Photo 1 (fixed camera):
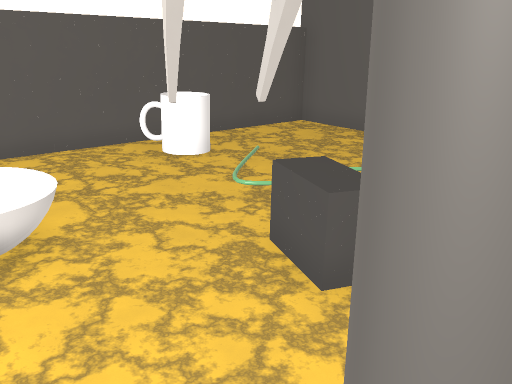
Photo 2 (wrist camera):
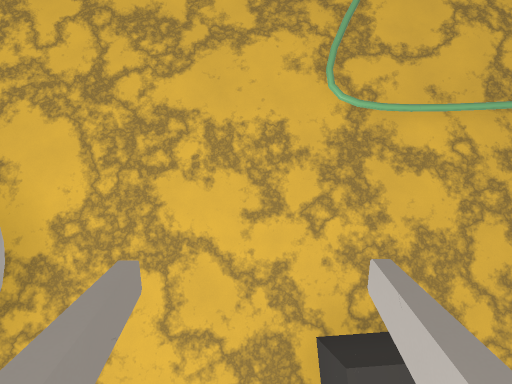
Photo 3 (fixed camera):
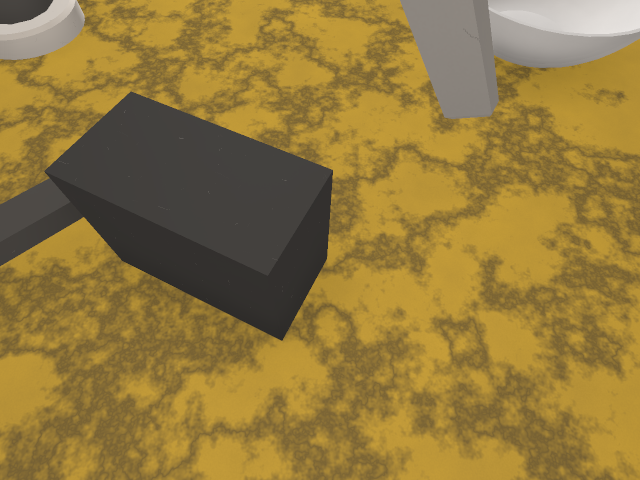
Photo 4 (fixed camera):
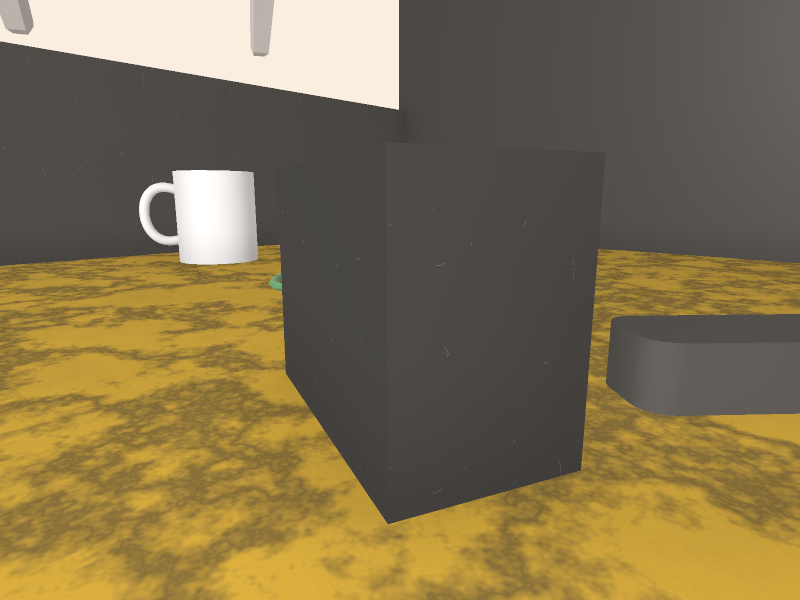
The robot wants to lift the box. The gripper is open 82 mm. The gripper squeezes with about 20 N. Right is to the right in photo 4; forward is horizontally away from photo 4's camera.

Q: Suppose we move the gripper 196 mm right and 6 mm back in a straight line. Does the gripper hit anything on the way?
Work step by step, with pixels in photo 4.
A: Path of the gripper's tip: (148, 41) to (631, 37)
Height above the table: 134 mm to 134 mm
Nothing is in the way.
Answer: No
